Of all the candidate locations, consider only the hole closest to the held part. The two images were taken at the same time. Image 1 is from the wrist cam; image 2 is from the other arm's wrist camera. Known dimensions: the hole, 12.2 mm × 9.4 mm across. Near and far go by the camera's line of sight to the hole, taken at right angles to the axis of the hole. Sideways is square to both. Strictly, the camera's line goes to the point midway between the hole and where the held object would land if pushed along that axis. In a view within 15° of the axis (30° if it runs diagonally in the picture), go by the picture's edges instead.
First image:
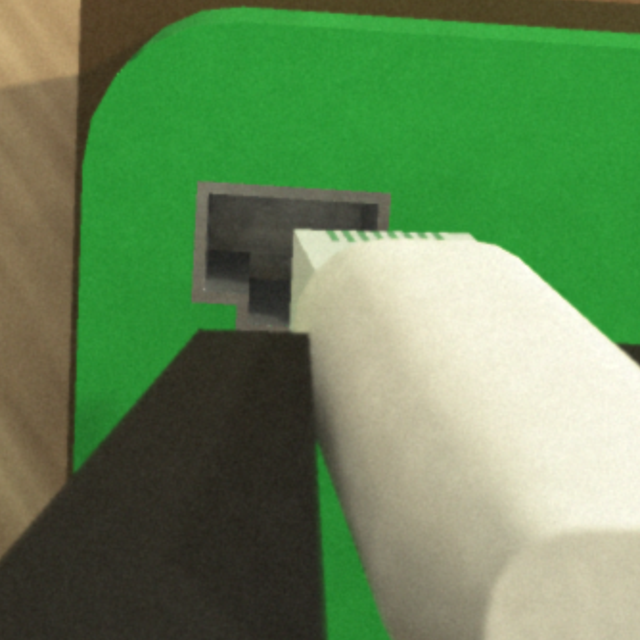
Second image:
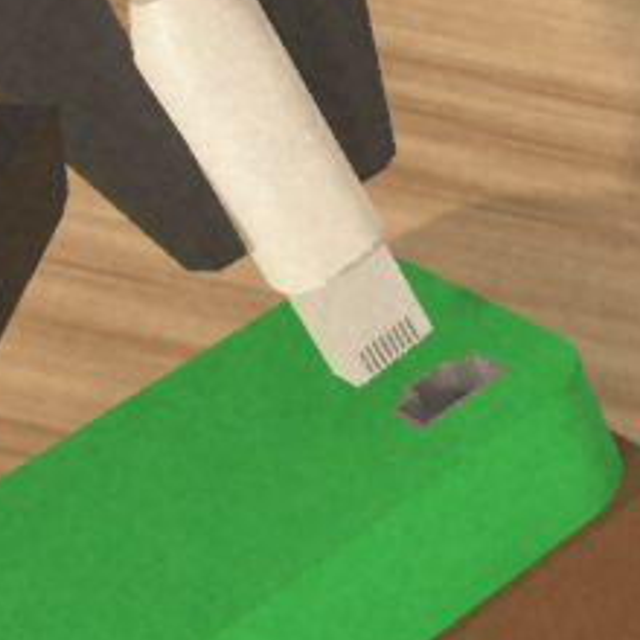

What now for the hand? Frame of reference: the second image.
Swing the held part's back end 5° right, pivoting on its tip. Shift the held part 5.3 mm right and 1.9 mm away from the camera. Then guide it straight in.
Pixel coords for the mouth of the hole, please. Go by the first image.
(290, 248)
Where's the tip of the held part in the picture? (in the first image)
(378, 280)
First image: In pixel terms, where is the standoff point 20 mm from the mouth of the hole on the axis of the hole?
(297, 315)
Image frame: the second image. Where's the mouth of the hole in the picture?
(449, 389)
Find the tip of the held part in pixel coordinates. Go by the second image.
(384, 352)
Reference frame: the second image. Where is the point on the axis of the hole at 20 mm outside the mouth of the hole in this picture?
(389, 258)
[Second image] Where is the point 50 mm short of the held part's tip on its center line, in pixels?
(181, 7)
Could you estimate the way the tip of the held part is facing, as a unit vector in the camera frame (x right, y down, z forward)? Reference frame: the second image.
[0.37, 0.80, 0.47]
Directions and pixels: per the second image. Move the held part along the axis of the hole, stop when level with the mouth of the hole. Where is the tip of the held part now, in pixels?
(413, 414)
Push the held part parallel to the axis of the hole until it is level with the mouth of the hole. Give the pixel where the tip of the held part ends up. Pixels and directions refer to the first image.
(368, 250)
